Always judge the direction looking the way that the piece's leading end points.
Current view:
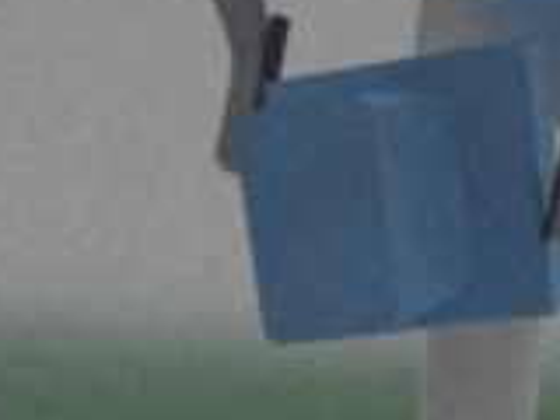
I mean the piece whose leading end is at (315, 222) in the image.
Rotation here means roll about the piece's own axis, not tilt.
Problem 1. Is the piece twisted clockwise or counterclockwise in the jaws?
Clockwise
